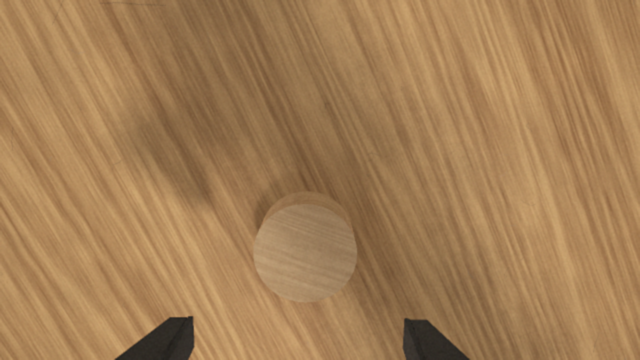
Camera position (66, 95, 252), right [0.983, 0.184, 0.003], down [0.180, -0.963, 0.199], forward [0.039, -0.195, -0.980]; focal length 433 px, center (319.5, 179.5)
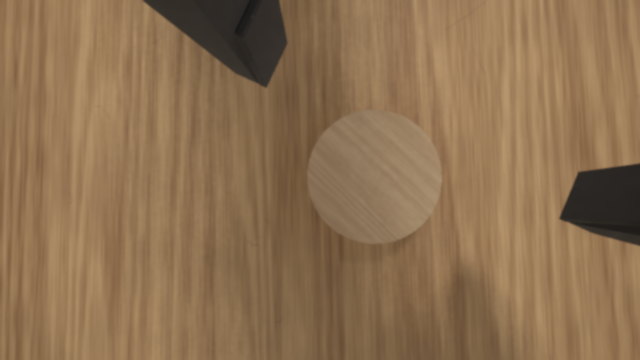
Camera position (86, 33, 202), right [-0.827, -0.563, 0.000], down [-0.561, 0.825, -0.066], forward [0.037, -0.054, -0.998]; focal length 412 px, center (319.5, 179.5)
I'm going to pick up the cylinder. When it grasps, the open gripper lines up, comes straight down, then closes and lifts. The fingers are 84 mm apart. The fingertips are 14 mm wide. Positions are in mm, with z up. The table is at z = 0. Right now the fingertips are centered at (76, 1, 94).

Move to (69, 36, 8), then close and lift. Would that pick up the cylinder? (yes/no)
no
